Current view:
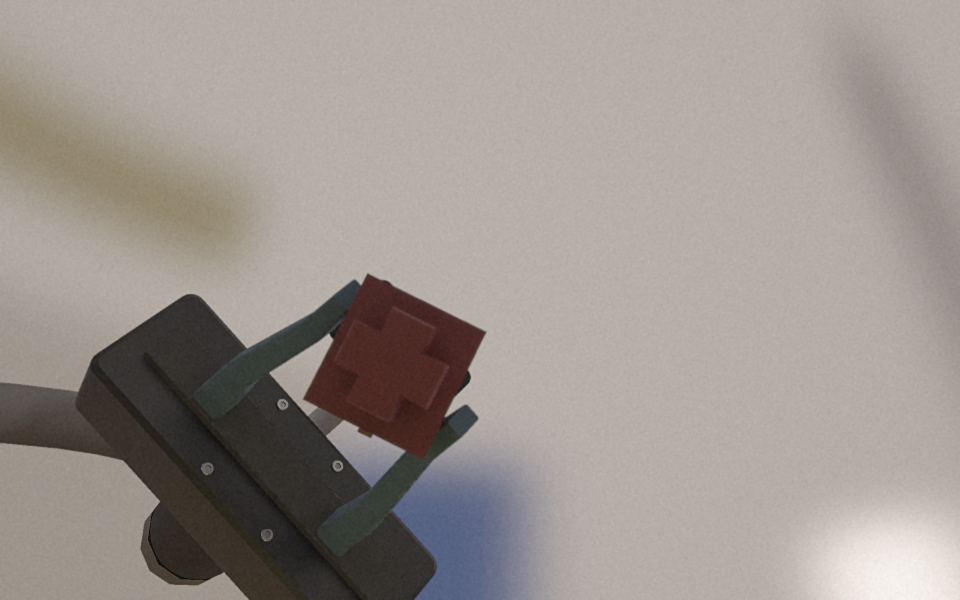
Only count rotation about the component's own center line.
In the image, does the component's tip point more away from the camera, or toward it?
Toward

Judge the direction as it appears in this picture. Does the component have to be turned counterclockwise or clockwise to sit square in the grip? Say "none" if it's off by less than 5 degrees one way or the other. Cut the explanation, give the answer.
Clockwise

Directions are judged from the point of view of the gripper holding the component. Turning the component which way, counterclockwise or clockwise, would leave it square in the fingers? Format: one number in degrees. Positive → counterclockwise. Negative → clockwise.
22

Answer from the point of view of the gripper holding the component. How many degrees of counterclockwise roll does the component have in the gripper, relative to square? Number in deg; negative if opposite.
-22

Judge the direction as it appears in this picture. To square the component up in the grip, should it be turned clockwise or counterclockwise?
Clockwise
